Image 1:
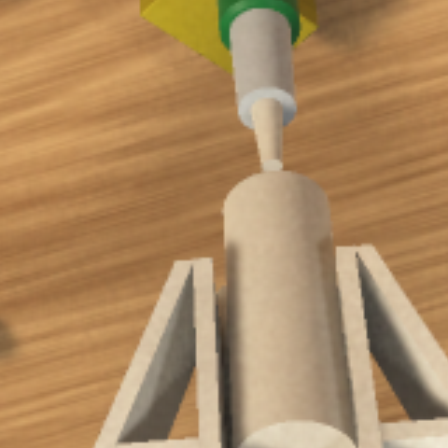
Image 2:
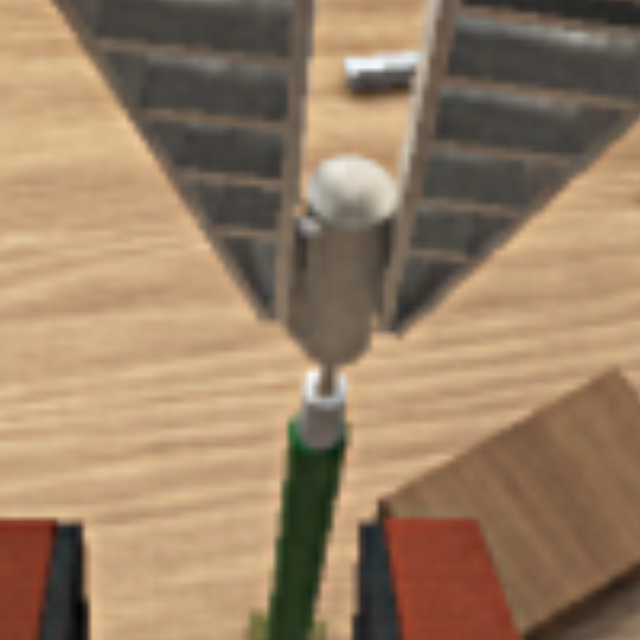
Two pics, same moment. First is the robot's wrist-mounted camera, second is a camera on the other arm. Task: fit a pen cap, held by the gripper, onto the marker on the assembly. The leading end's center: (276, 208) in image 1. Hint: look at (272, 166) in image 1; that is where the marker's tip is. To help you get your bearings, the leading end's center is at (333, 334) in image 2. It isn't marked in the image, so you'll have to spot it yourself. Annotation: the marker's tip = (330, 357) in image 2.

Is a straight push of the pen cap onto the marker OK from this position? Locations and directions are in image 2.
Yes. It's lined up and straight, so push it straight on.
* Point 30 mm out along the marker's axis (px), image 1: (294, 411)
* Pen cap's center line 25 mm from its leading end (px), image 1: (292, 412)
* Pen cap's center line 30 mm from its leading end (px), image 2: (351, 192)
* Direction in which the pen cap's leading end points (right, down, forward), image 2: [0.01, 0.46, 0.89]
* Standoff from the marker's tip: 5.9 mm
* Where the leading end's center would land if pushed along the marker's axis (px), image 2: (330, 356)
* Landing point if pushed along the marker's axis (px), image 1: (272, 166)
